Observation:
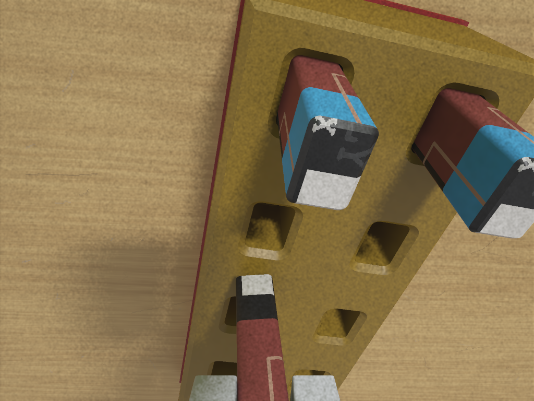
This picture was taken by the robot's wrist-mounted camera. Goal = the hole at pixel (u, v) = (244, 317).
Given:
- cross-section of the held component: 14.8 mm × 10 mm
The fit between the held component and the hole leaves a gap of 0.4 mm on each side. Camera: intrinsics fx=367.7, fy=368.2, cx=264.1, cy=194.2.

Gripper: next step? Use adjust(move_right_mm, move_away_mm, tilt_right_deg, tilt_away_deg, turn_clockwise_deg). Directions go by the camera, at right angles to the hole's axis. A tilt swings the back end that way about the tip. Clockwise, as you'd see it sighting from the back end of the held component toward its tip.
adjust(-2.9, 14.5, -3, 6, 12)

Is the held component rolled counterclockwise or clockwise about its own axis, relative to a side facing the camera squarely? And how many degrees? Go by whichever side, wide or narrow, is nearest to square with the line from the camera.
2° clockwise
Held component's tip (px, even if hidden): [254, 292]
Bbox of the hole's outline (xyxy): [223, 299, 266, 333]
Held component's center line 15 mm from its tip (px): [257, 336]
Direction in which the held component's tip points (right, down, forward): [-0.08, -0.51, 0.86]
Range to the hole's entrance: 12.1 cm
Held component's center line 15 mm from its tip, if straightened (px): [254, 340]
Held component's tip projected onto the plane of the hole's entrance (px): [254, 286]
